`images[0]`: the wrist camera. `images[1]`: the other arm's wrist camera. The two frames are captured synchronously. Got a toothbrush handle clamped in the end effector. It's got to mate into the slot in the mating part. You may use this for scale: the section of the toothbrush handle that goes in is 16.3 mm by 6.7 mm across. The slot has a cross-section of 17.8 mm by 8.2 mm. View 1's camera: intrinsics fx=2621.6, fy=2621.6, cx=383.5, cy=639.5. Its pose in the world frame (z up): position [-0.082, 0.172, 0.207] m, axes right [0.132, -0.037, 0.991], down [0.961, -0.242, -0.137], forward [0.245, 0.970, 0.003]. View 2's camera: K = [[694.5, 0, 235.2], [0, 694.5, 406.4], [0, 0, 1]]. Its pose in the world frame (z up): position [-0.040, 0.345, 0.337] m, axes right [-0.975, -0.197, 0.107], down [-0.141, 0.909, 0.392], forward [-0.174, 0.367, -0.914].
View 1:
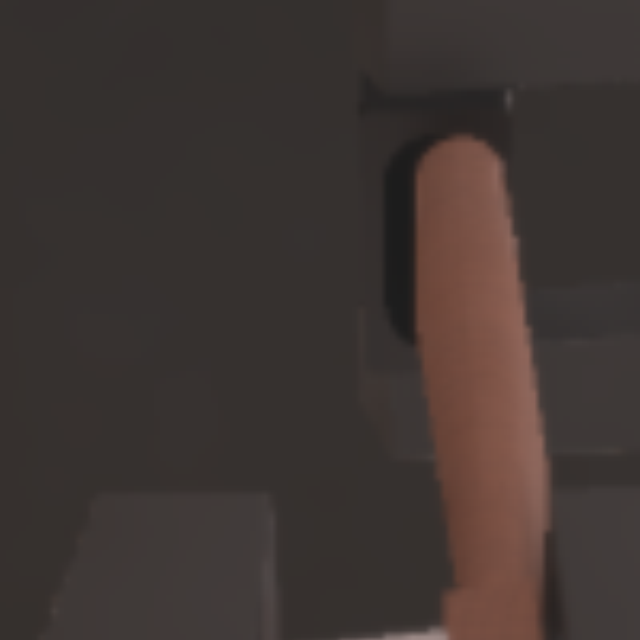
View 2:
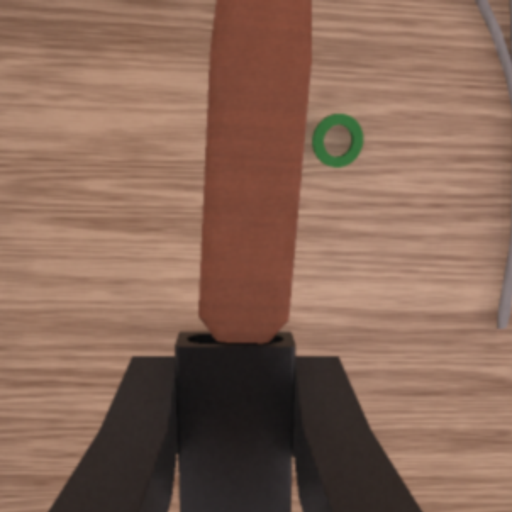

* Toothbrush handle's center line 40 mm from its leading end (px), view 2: x=258, y=96
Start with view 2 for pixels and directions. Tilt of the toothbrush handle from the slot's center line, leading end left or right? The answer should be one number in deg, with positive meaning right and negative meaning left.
-4
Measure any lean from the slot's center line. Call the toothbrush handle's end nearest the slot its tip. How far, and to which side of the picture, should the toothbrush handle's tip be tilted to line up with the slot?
4° to the right
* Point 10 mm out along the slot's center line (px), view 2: x=235, y=284
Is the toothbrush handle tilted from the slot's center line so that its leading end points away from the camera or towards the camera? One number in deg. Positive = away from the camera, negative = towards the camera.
0
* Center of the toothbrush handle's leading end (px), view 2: x=242, y=339
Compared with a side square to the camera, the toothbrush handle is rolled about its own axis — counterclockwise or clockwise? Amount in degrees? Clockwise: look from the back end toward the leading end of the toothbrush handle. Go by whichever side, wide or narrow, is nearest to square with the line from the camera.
Counterclockwise, 10°
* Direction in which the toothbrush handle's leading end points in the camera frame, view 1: [0.01, -0.37, 0.93]
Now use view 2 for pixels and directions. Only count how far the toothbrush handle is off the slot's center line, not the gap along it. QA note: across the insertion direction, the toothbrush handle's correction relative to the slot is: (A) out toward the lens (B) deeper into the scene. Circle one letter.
B
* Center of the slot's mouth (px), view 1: x=436, y=244
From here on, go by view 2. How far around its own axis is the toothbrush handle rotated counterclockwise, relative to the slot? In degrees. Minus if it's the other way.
8
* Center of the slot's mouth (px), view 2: x=235, y=338
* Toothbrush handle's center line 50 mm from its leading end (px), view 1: x=484, y=416
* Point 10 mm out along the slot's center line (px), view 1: x=437, y=283
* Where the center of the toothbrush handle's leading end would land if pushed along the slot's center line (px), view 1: x=468, y=228
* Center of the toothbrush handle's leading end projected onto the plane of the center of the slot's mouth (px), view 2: x=242, y=342
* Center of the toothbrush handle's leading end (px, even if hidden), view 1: x=469, y=230
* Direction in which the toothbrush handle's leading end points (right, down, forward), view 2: [-0.06, 0.94, 0.32]
